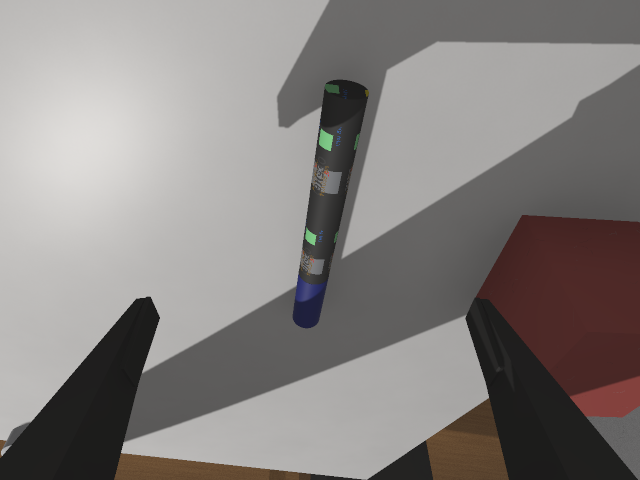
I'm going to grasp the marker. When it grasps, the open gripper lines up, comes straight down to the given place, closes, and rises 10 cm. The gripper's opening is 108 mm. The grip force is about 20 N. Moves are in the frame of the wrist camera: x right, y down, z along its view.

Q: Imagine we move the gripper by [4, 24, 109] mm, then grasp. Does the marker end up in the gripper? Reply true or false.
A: false

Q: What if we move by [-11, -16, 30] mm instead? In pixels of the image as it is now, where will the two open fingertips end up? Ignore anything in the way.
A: [159, 256] and [417, 257]

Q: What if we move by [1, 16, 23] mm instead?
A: [182, 336] and [451, 337]

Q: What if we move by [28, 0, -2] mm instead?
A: [235, 307] and [551, 308]

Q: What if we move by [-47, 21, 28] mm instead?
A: [68, 346] and [330, 346]

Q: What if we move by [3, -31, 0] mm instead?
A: [164, 217] and [478, 219]

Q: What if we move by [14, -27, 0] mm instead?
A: [196, 227] and [509, 229]

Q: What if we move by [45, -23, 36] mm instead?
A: [294, 240] and [543, 242]
